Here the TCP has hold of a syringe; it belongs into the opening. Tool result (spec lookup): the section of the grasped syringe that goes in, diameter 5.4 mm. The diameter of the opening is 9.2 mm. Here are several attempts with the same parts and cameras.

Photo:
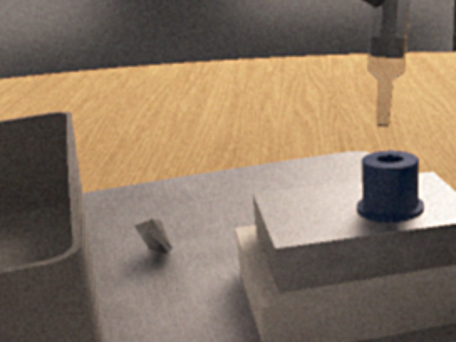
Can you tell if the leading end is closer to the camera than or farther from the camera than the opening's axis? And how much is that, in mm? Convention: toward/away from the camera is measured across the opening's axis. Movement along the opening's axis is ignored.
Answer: 3.5 mm farther

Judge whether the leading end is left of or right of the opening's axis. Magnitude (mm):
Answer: 2.4 mm left

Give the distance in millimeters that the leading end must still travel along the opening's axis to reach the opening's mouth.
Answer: 10.4 mm

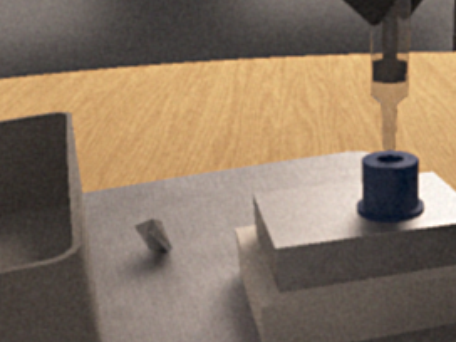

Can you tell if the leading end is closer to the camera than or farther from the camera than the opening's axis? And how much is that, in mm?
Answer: 1.4 mm closer

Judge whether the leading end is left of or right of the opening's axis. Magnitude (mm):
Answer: 0.4 mm left

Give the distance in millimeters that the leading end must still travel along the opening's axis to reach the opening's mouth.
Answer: 4.0 mm

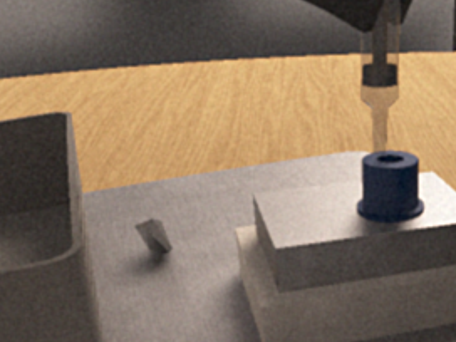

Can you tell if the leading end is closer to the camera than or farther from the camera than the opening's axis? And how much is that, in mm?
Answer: 2.1 mm closer

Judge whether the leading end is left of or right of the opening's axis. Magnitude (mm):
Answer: 3.3 mm left

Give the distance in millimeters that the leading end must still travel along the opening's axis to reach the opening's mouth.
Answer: 2.8 mm

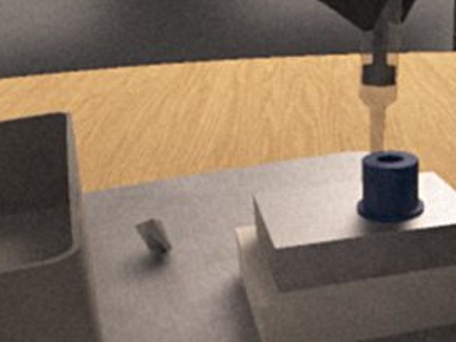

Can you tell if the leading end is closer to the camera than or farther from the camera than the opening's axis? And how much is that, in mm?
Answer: 0.9 mm closer

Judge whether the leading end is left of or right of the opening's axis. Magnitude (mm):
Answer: 4.6 mm left

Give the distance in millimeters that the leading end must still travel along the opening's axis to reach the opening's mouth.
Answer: 2.4 mm

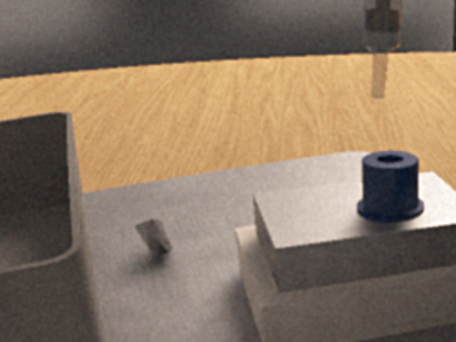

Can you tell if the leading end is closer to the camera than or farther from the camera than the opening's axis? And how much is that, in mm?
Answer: 7.6 mm farther

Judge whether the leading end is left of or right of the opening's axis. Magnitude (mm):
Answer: 3.9 mm left

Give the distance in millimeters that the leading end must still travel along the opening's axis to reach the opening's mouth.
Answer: 19.2 mm
